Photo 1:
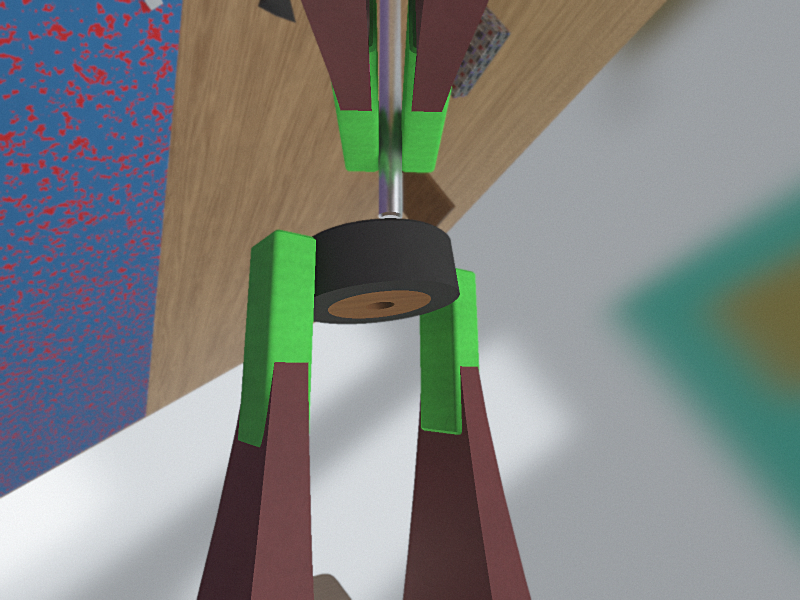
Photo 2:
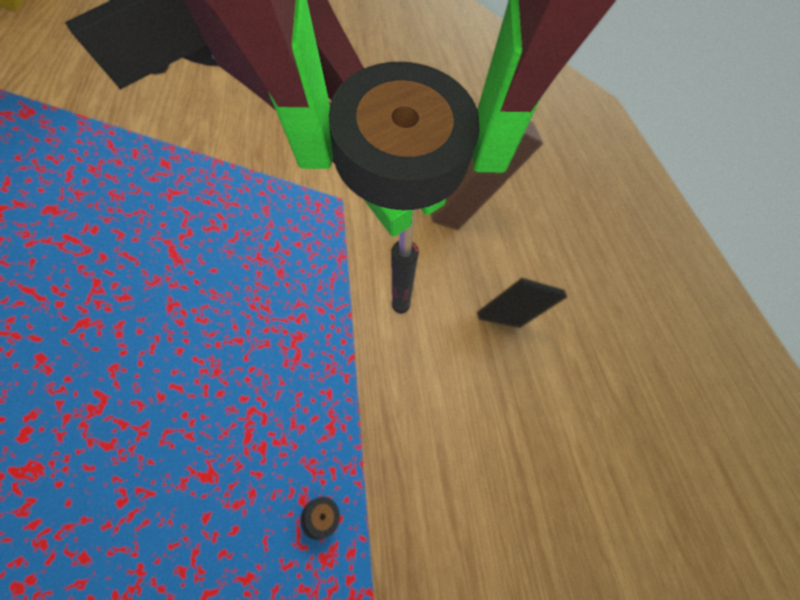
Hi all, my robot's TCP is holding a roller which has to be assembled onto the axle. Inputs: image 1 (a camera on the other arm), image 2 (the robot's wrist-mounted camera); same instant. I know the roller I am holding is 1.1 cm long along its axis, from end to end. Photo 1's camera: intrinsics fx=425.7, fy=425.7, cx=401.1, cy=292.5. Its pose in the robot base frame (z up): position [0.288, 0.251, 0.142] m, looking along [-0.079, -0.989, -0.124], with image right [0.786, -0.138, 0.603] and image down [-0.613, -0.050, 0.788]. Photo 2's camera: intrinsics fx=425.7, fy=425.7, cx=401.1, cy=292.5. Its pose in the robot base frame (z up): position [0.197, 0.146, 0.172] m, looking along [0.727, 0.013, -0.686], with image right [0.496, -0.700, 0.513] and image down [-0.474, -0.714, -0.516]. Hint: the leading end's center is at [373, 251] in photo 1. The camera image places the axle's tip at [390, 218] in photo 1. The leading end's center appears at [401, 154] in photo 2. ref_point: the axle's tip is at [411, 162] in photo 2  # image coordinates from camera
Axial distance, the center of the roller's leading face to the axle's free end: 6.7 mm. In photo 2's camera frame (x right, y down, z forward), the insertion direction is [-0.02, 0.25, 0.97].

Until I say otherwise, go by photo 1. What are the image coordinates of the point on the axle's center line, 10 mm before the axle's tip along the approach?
[390, 267]
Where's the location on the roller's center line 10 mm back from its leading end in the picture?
[379, 300]
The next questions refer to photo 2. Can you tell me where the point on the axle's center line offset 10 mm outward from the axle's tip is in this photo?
[413, 137]
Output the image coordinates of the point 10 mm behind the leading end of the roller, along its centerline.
[404, 121]
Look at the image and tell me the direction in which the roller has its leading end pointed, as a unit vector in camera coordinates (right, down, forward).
[-0.07, 0.36, 0.93]
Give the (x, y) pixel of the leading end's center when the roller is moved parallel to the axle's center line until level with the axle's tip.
[400, 169]
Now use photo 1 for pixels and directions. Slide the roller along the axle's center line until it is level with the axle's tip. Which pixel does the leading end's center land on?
[373, 218]
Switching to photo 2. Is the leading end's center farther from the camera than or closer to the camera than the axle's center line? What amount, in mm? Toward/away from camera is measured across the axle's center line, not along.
2.1 mm closer
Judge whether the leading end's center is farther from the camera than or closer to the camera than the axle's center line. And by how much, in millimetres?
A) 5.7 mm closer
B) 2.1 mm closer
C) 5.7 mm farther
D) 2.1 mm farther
B
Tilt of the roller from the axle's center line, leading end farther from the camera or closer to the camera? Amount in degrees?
7° closer
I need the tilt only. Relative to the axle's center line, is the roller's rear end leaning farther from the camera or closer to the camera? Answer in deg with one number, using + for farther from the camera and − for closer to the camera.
+7
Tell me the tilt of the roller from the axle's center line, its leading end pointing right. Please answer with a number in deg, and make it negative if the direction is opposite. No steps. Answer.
-3
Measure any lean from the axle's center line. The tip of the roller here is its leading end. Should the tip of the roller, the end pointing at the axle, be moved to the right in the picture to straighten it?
Yes
